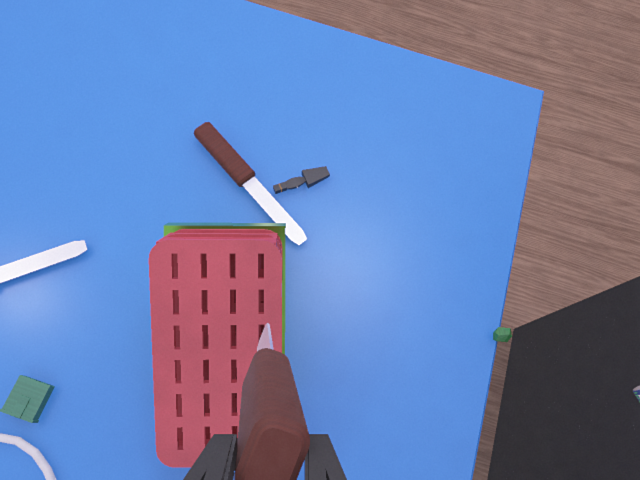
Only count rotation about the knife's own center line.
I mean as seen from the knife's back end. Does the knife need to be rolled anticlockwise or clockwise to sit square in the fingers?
anticlockwise
